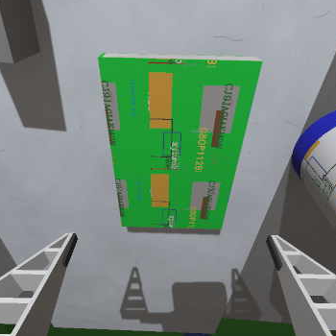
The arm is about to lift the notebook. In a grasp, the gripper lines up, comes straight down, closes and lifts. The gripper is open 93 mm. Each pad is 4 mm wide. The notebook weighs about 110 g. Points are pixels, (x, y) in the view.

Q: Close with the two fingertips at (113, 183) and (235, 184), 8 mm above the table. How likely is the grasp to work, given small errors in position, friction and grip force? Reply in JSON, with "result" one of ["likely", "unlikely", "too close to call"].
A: {"result": "likely"}
